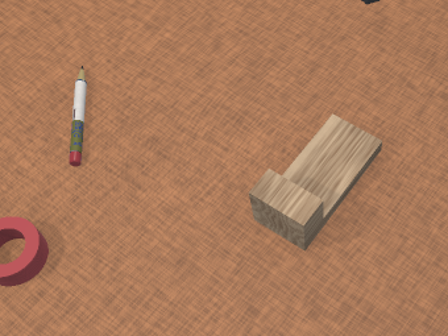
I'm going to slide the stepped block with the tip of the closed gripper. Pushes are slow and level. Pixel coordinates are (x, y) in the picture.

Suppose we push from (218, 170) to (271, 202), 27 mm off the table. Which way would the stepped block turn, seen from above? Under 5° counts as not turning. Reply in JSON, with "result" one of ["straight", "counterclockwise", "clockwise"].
{"result": "counterclockwise"}
